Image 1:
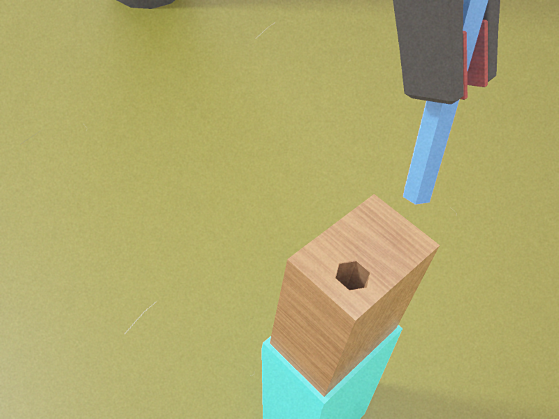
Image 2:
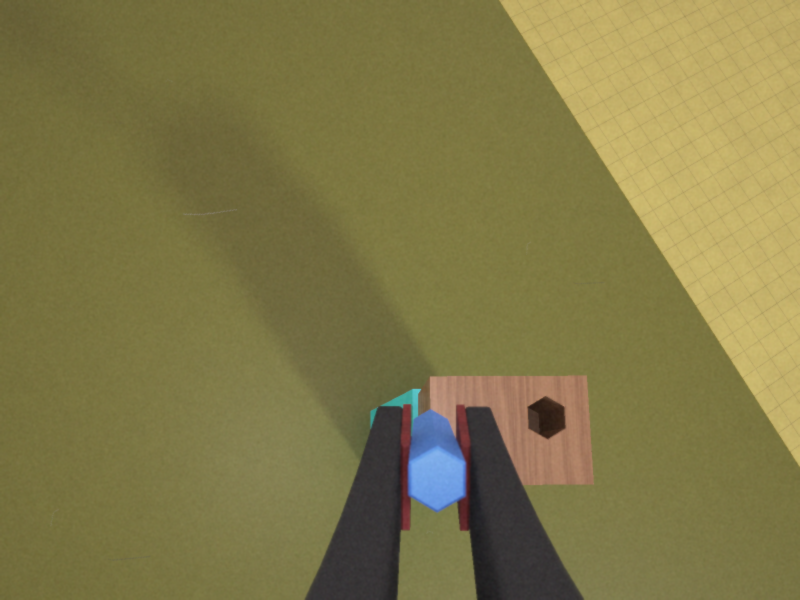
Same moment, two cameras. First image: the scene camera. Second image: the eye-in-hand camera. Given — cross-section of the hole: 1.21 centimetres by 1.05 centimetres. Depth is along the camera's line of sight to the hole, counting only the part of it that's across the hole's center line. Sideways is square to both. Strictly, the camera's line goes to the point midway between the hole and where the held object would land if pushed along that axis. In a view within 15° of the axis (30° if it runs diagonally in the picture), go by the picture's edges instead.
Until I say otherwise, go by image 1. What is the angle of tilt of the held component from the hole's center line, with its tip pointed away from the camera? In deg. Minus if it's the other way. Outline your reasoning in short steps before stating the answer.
If it were straight, the held component would be seen about 45° from end-on
It's seen about 51° from end-on
Its tail end leans 51 - 45 = 6° away from the camera, so its tip points toward the camera
=> -6
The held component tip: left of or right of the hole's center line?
Right
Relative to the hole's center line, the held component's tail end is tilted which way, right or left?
Left
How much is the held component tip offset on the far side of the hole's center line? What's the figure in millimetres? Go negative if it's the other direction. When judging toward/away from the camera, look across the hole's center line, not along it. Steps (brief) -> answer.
Image 1: tip at (416, 195), hole at (353, 275)
Image 2: tip at (430, 428), hole at (546, 417)
Let g be the gap along the axis, d the offset away from image 1's camera, and s the offset to the right in image 1
s ≈ 9.8 mm
In image 1 it looks 33.0 mm out along the axis: 0.59 g + 0.81 d - 0.03 s = 33.0
In image 2 it looks -29.9 mm out along the axis: 0.24 g - 0.96 d - 0.17 s = -29.9
Solving: g = 12.0 mm, d = 32.4 mm
=> 32.4
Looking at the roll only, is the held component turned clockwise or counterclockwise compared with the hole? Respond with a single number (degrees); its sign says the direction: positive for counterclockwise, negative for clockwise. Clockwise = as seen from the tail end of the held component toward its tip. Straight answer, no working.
-1
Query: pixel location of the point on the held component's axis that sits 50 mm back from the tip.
(452, 64)
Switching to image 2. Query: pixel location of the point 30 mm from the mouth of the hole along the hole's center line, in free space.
(575, 410)
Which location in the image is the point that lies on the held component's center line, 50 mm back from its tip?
(434, 455)
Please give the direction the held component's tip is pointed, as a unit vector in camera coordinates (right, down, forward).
[0.03, 0.07, 1.00]
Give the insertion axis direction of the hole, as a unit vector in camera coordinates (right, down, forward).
[-0.03, 0.22, 0.98]
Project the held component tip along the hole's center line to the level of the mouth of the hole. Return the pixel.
(427, 430)
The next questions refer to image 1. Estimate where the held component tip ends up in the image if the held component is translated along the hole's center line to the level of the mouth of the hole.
(407, 217)
